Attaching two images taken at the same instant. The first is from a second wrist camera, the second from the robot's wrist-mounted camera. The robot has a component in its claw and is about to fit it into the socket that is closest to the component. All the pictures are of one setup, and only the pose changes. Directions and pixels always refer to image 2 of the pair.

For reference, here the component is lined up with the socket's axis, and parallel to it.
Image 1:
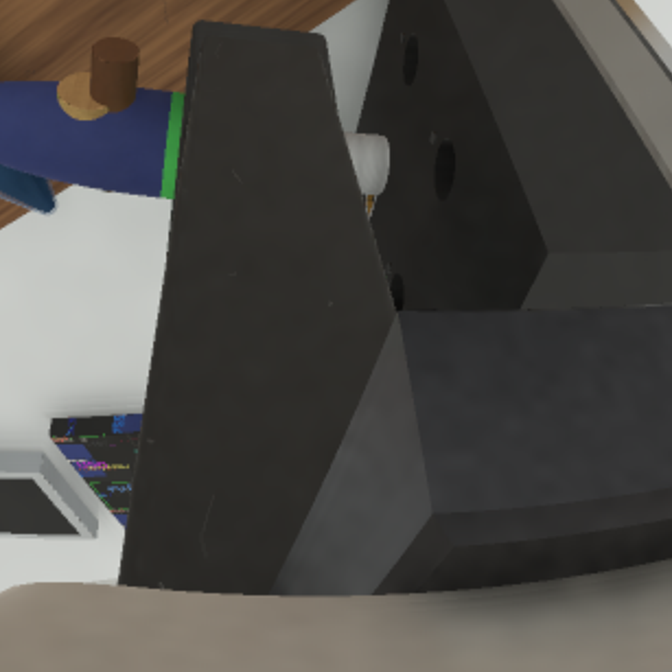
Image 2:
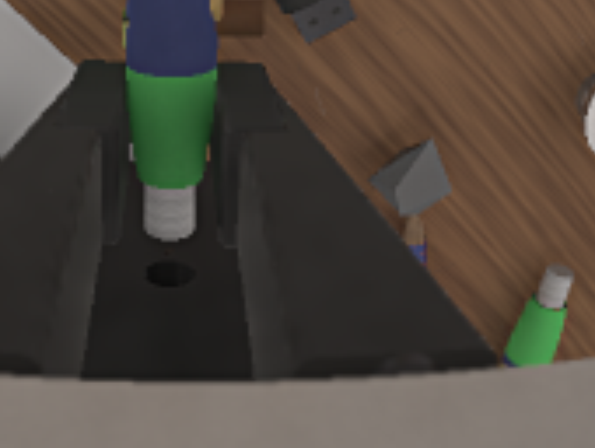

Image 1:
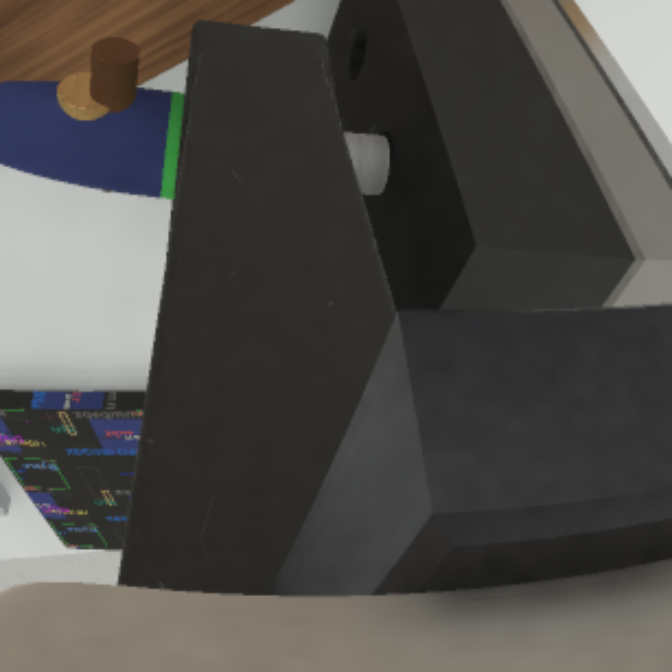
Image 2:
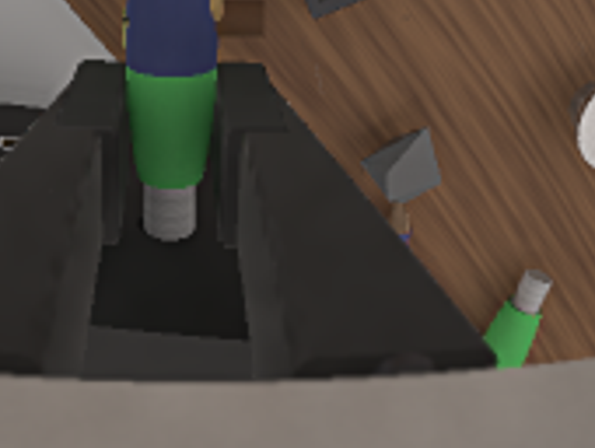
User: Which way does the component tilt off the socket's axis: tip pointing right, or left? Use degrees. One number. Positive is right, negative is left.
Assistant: 6
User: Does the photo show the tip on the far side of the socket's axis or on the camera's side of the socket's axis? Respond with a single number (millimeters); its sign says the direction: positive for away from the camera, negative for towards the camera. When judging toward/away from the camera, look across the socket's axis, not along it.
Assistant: -2.2
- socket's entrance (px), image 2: [163, 225]
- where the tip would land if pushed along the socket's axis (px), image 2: [169, 231]
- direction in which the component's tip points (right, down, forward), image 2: [-0.01, 0.96, 0.29]
